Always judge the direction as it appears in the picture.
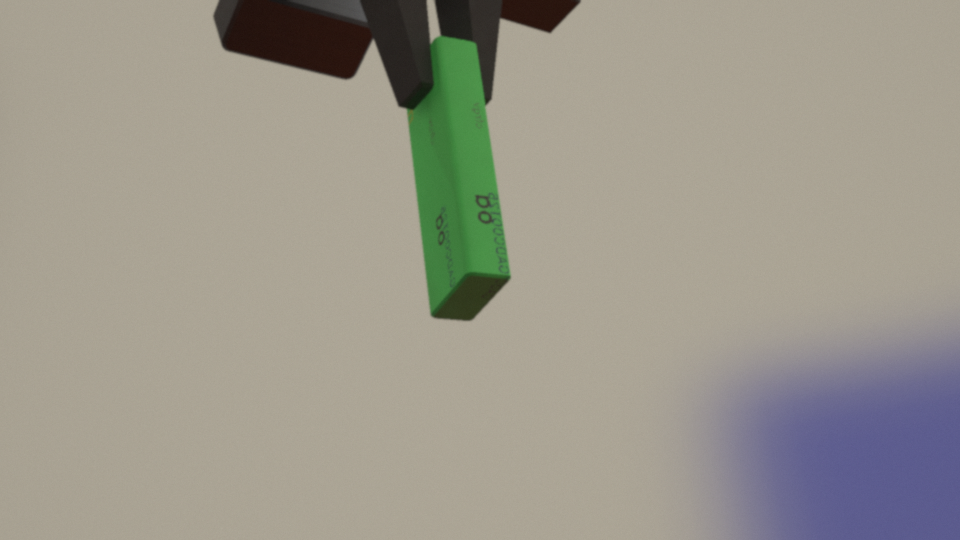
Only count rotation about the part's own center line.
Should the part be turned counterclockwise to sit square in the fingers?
No
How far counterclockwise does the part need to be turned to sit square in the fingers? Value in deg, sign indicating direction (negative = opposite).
-8
